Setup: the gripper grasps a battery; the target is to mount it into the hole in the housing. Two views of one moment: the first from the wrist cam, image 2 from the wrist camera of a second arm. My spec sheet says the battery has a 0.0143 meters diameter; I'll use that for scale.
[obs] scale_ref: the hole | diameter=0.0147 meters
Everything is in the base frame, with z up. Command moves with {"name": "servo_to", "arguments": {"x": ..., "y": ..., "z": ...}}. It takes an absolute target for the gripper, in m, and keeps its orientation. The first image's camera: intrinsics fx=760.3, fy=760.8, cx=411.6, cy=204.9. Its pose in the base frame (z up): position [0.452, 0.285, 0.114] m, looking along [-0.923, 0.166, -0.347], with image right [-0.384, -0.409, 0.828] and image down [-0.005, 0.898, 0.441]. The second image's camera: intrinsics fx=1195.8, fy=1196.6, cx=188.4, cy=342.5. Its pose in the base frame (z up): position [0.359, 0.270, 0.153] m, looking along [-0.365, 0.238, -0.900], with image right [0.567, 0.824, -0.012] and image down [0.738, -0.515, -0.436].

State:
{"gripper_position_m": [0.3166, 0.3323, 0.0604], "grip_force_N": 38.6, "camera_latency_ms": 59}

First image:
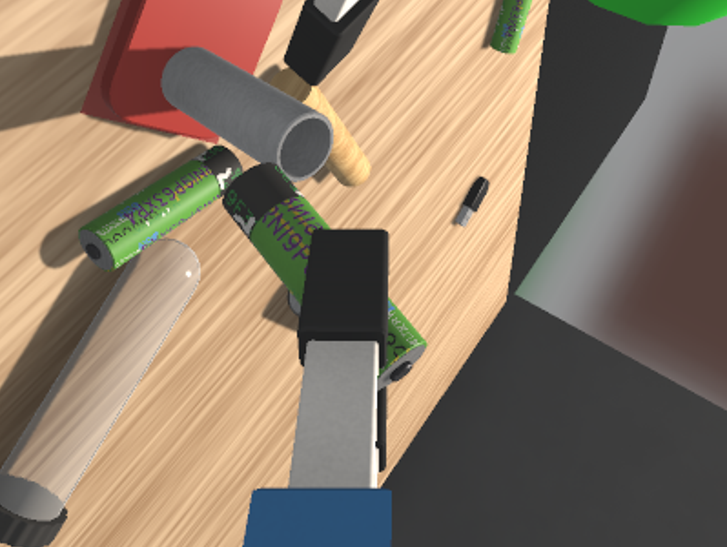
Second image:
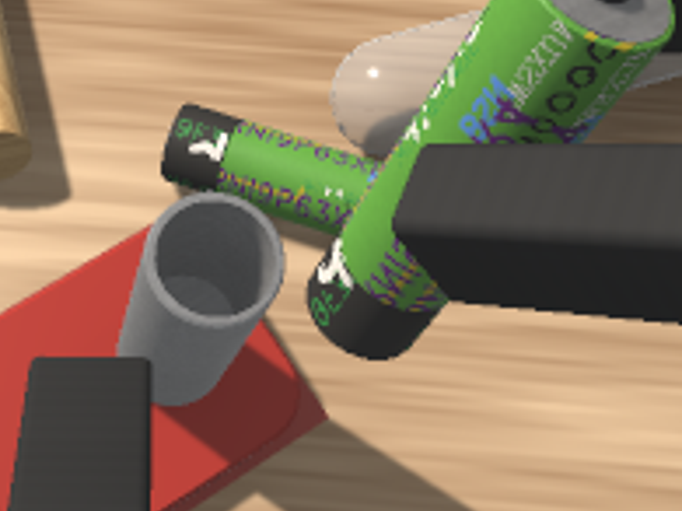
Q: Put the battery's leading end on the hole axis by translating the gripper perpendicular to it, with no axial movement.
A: {"name": "servo_to", "arguments": {"x": 0.3020, "y": 0.3223, "z": 0.0640}}
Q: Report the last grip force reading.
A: 38.6 N
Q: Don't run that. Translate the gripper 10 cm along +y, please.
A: {"name": "servo_to", "arguments": {"x": 0.3166, "y": 0.4323, "z": 0.0604}}
